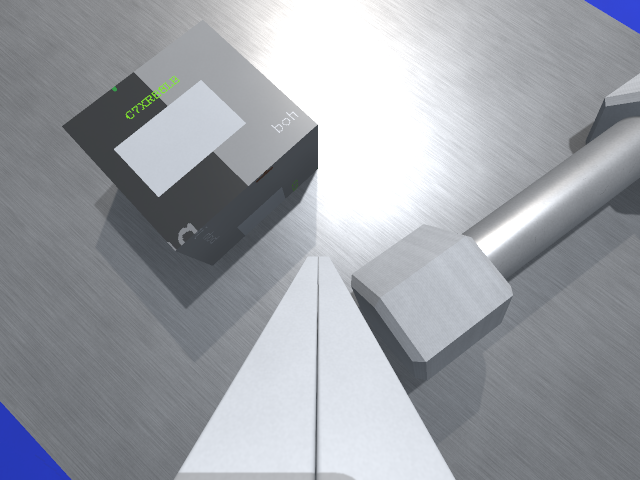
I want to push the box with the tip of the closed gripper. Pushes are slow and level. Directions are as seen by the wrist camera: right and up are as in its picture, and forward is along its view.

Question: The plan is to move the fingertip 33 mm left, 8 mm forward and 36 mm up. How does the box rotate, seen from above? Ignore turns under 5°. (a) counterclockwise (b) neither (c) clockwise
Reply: b

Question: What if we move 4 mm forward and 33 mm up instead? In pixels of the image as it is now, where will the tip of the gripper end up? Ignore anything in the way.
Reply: (318, 187)
